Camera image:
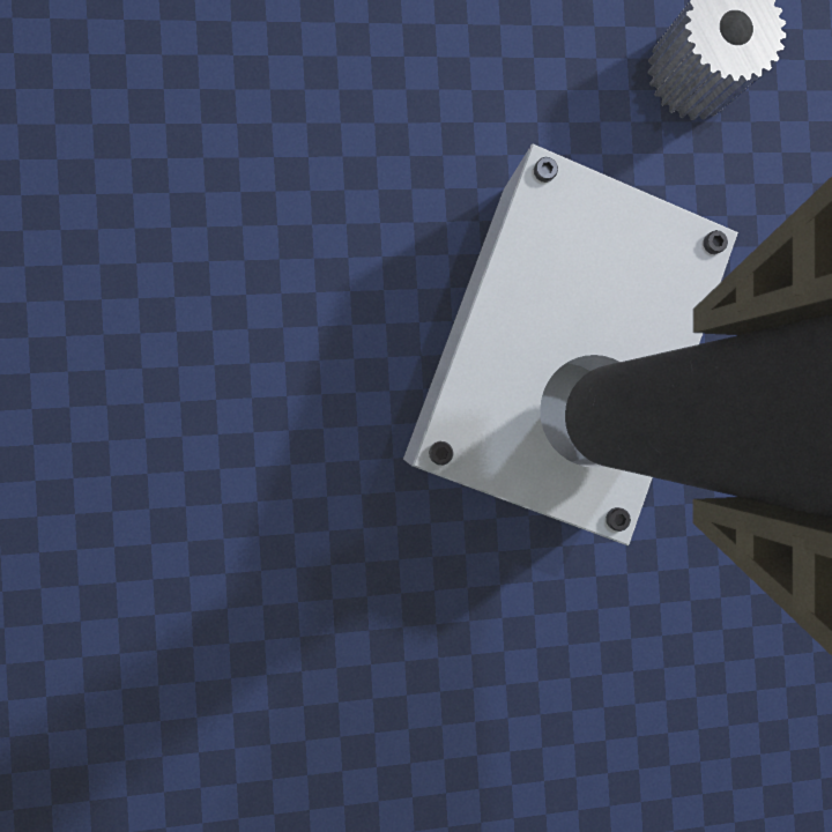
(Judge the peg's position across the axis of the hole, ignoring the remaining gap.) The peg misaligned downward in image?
Yes
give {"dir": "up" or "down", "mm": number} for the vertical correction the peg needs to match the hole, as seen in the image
{"dir": "up", "mm": 1.5}
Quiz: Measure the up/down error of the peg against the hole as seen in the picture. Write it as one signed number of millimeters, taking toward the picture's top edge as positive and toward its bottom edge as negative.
-1.5 mm
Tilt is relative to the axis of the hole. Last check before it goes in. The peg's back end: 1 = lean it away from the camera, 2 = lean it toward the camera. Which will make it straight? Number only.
1
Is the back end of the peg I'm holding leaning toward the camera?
Yes.
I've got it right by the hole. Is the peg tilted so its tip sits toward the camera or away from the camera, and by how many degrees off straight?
Tip away from the camera, 2°
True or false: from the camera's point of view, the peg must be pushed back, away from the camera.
False
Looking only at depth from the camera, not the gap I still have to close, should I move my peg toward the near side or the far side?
Toward the near side.
